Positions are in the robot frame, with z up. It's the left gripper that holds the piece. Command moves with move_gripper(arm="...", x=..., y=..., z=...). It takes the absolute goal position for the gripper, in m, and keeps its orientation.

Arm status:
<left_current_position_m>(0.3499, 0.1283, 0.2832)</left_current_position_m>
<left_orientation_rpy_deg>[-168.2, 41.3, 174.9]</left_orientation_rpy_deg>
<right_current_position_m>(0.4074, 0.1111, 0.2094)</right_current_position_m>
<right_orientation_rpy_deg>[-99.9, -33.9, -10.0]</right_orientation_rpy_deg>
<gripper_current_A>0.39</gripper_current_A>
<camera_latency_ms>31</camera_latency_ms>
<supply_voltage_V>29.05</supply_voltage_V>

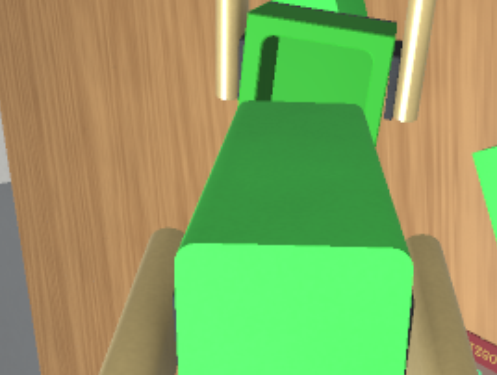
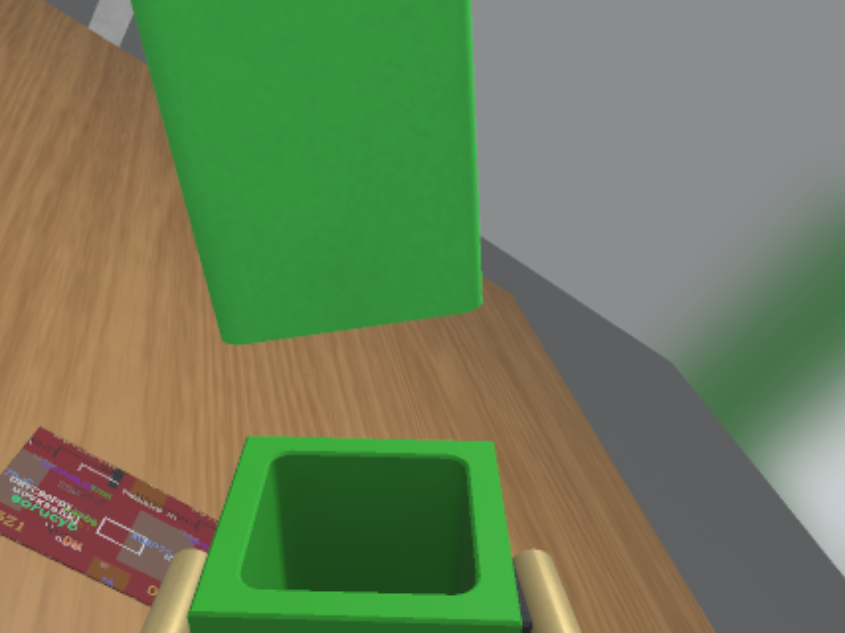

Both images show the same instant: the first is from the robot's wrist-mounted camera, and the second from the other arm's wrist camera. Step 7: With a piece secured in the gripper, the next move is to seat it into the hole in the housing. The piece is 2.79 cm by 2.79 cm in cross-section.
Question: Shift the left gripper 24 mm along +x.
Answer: move_gripper(arm="left", x=0.3739, y=0.1283, z=0.2832)
